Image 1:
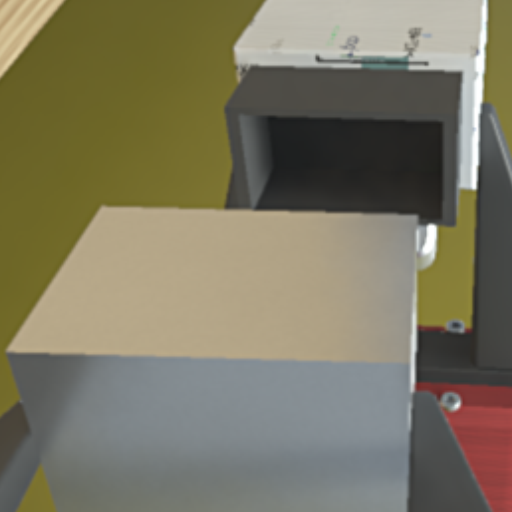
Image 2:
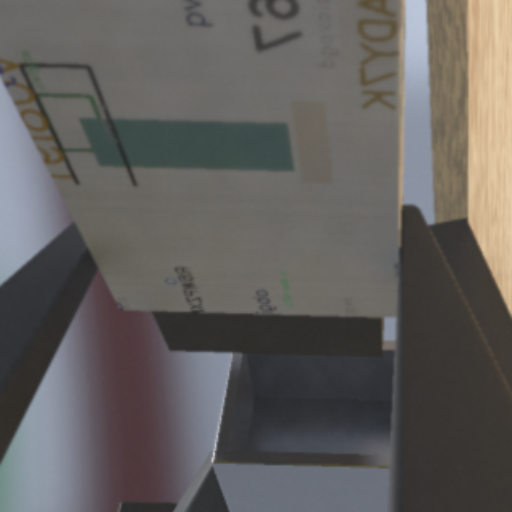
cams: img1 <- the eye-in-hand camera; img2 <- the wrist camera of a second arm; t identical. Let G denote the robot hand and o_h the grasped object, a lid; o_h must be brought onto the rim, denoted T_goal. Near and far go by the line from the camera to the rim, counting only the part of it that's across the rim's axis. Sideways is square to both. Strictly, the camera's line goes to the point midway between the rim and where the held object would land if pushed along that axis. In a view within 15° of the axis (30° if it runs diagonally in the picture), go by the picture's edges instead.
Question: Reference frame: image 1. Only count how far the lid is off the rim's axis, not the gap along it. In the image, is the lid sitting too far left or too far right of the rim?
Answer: Left
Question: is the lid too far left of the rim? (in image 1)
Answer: yes
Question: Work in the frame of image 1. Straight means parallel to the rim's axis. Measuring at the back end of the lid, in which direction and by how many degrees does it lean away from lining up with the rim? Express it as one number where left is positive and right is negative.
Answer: -2.7°
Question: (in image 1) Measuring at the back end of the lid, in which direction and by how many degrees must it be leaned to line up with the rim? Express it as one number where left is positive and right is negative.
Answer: +2.7°
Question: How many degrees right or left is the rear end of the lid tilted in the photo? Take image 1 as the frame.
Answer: 2.7° right.
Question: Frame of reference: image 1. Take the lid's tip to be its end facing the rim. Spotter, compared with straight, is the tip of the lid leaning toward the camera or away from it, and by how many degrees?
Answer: Away from the camera, 2.8°
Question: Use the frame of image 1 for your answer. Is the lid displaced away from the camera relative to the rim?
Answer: Yes
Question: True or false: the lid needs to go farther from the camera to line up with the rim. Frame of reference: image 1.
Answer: False
